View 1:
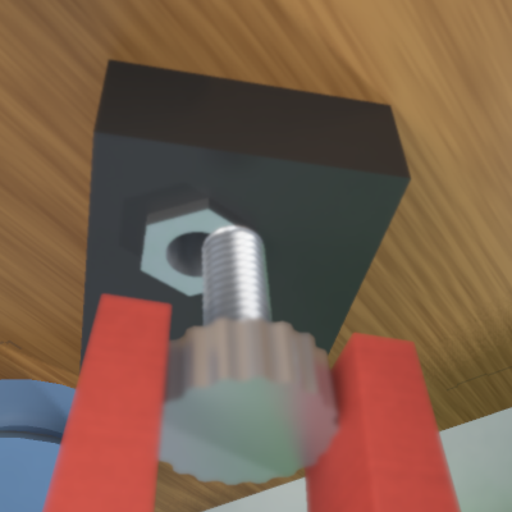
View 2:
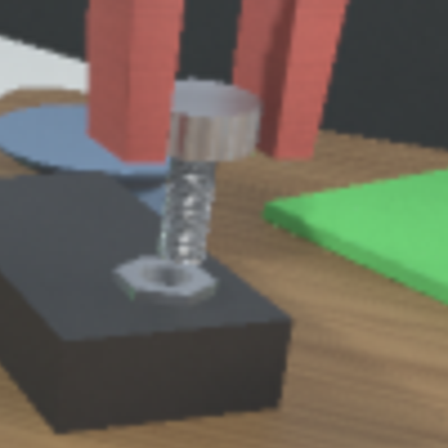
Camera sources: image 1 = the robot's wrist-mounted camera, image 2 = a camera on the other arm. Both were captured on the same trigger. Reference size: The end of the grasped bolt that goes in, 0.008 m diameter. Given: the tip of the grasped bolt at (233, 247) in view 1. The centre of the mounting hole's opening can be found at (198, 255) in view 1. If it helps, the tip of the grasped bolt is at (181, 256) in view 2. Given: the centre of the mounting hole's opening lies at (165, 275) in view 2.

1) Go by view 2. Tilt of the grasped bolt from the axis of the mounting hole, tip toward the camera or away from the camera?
away
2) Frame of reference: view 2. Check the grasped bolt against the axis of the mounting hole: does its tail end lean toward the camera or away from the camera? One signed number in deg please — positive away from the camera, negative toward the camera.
-3
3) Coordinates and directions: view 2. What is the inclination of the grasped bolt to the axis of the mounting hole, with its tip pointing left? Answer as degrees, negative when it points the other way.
0
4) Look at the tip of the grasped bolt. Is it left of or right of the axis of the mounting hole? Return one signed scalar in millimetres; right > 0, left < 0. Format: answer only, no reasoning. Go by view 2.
2
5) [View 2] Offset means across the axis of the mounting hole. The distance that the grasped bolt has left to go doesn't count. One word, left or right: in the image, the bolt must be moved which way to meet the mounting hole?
left
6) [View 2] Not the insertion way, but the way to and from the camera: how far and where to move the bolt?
11 mm farther from the camera
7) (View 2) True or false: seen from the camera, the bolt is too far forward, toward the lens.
True
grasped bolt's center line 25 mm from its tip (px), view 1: (242, 410)
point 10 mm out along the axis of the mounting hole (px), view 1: (196, 307)
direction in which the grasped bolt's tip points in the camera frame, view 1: [-0.05, -0.69, 0.72]
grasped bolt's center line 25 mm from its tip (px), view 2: (199, 115)
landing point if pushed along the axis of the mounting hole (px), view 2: (175, 299)
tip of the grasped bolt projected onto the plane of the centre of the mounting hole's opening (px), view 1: (232, 205)
